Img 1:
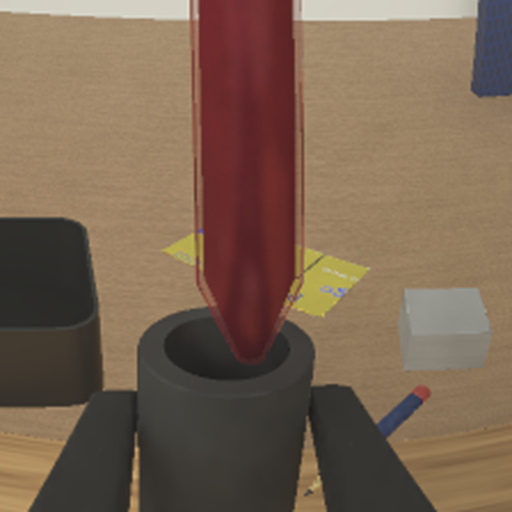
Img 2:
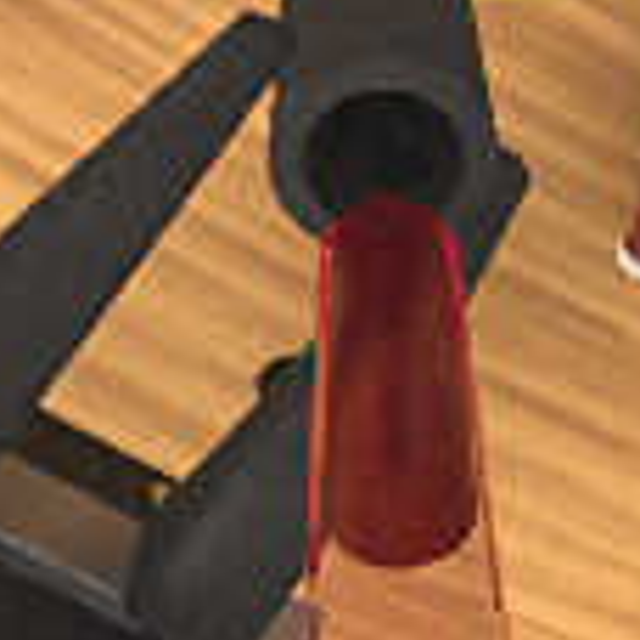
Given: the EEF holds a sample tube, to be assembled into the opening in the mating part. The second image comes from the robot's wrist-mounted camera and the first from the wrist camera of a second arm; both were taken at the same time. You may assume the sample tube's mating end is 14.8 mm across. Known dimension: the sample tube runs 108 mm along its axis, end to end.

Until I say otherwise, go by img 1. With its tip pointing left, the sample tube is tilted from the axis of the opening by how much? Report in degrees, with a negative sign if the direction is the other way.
-3

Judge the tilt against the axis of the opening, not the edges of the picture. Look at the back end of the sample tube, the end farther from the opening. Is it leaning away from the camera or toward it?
Away

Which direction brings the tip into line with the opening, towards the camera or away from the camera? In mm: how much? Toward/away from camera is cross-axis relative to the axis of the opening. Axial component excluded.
4 mm away

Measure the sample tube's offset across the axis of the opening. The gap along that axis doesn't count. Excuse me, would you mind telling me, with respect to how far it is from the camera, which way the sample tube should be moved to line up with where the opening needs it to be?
Farther from the camera
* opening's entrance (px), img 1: (226, 346)
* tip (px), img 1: (250, 358)
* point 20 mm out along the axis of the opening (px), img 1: (233, 231)
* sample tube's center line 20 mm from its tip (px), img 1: (249, 236)
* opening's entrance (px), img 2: (383, 162)
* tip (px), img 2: (384, 208)
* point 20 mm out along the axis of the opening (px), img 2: (388, 255)
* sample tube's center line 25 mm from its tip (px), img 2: (390, 312)
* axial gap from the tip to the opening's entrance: 1 mm
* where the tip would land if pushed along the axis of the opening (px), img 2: (384, 204)
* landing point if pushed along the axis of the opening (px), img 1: (250, 362)
